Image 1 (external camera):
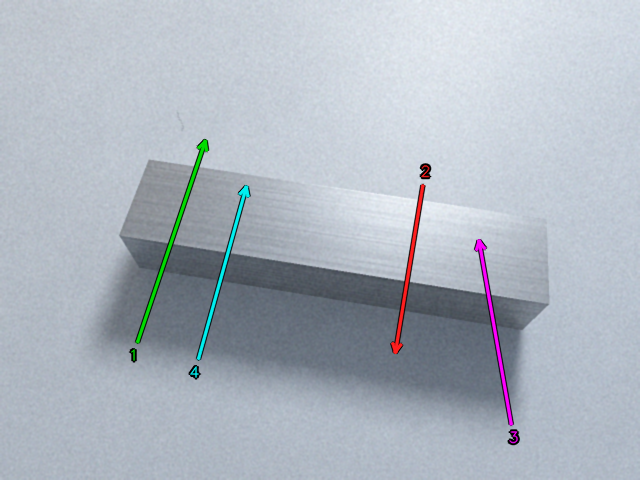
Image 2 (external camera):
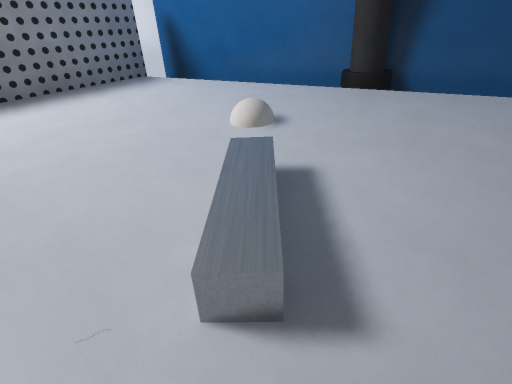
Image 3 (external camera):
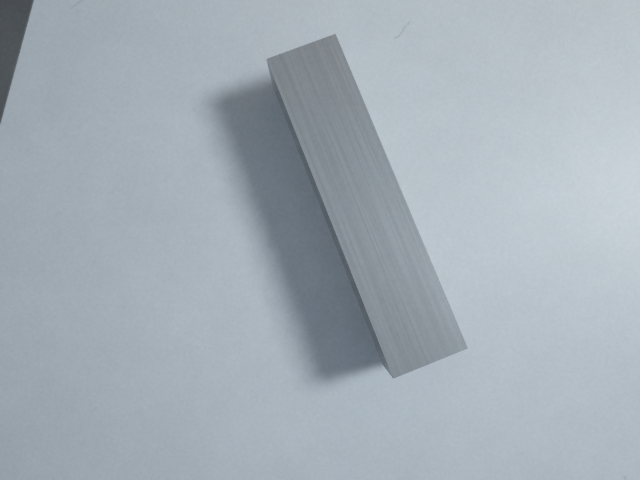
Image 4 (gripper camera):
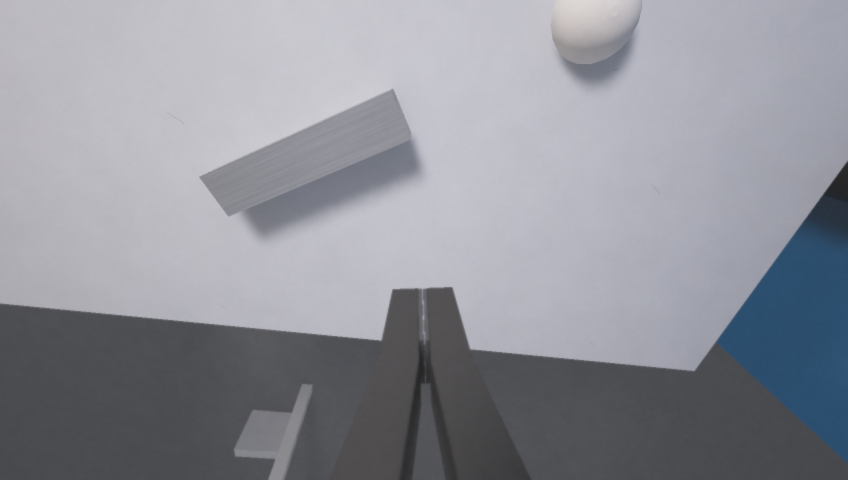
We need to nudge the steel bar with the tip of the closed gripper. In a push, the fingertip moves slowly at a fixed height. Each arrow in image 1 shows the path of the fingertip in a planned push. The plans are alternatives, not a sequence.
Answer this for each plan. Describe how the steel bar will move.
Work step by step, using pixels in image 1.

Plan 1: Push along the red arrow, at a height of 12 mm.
Center of mass: (334, 244)
Path: (422, 185) to (395, 351)
Looking along the push, its line passes 29 mm left of the center of mass.
Pushing on the left turns it clockwise.
Answer: It slides, and turns clockwise by about 45° (seen from above).

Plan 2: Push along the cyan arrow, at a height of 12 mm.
Center of mass: (334, 244)
Path: (198, 358) to (246, 187)
Looking along the push, its line passes 38 mm left of the center of mass.
Pushing on the left turns it clockwise.
Answer: It slides, and turns clockwise by about 30° (seen from above).

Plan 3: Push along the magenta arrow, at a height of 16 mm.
Center of mass: (334, 244)
Path: (511, 424) to (479, 241)
Looking along the push, its line passes 53 mm right of the center of mass.
Pushing on the right turns it counterclockwise.
Answer: It slides, and turns counterclockwise by about 25° (seen from above).
